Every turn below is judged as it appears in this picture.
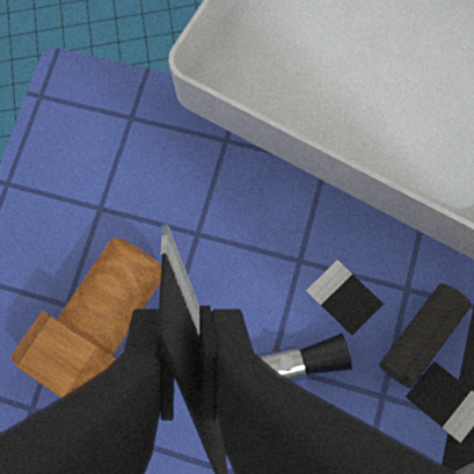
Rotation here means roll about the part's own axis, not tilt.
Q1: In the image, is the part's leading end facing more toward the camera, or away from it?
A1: away
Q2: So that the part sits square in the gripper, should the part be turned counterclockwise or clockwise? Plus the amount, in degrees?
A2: clockwise, 19°
